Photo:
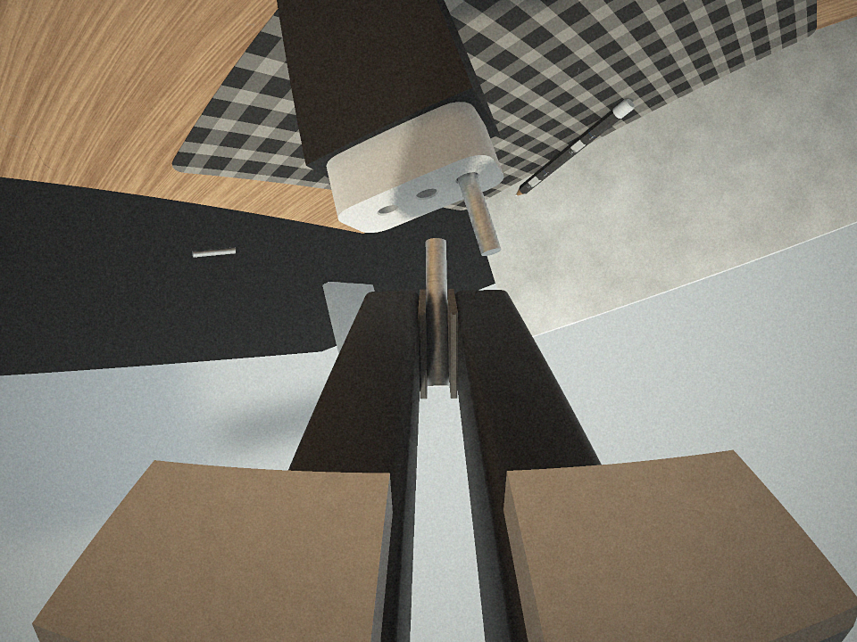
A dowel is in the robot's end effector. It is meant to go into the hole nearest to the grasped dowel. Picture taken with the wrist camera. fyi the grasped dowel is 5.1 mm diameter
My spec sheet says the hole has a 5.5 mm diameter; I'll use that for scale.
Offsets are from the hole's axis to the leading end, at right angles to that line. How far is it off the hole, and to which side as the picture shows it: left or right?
1 mm to the left
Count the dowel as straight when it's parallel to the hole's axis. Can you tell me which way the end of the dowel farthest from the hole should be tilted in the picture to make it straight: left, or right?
Right
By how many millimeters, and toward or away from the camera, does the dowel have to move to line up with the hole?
3 mm away from the camera.
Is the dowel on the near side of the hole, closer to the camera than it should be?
Yes
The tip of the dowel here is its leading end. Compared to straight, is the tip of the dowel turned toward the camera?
No
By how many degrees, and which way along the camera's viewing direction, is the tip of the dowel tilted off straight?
3.1° away from the camera
